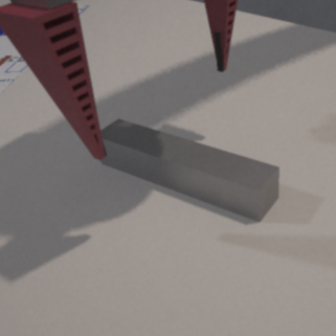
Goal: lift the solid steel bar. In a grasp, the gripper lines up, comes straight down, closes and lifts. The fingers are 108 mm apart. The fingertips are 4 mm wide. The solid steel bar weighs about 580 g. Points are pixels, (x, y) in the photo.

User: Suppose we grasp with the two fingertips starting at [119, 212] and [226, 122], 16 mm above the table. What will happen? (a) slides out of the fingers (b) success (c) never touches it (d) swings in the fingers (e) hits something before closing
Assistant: b
